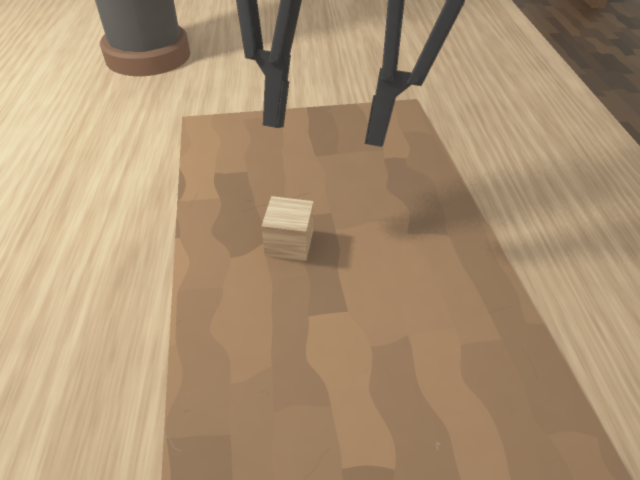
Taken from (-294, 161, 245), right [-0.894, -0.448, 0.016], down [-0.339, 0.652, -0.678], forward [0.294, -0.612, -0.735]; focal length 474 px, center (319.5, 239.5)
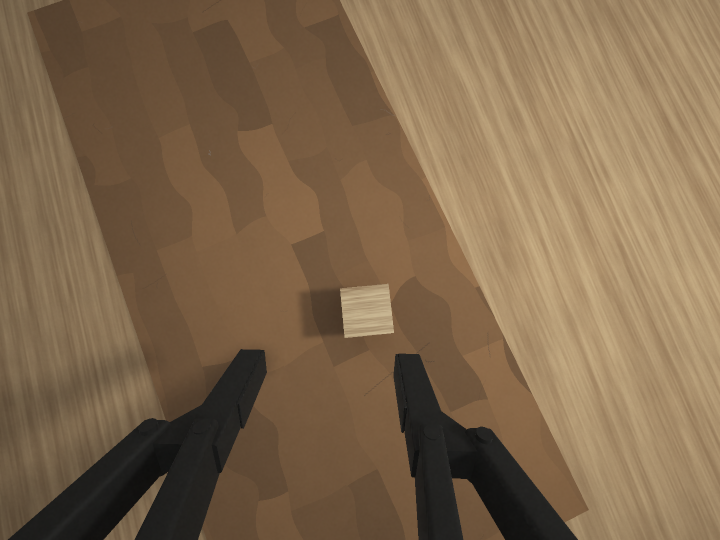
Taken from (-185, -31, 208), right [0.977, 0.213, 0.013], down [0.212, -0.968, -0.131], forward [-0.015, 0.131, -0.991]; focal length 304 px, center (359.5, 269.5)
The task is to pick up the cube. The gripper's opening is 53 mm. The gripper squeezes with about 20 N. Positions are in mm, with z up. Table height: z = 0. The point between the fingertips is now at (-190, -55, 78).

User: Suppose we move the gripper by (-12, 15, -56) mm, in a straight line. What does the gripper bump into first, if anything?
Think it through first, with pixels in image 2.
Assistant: Path of the gripper's tip: (330, 363) to (324, 318)
Height above the table: 78 mm to 23 mm
After 50 mm, a finger hits the cube at (387, 333).
Answer: The cube

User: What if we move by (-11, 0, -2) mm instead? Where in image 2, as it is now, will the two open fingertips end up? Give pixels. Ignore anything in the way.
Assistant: (241, 354) and (367, 358)

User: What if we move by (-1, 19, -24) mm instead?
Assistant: (286, 315) and (392, 318)
